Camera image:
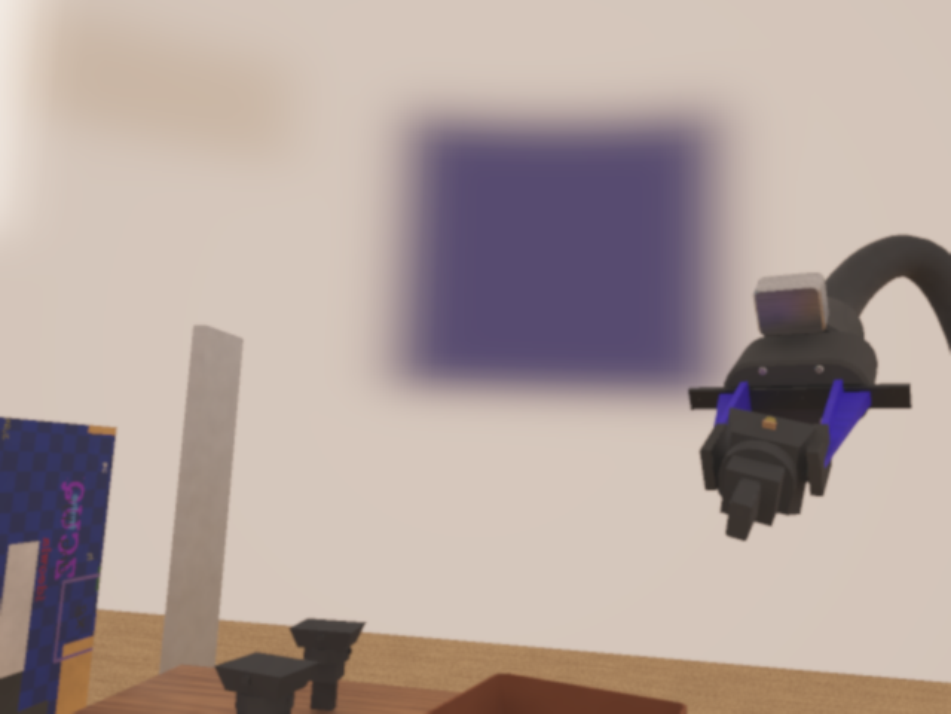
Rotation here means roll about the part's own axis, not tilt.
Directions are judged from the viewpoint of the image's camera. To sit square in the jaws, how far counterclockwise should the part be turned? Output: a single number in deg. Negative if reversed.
14
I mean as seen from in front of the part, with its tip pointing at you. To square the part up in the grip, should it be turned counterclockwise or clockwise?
counterclockwise
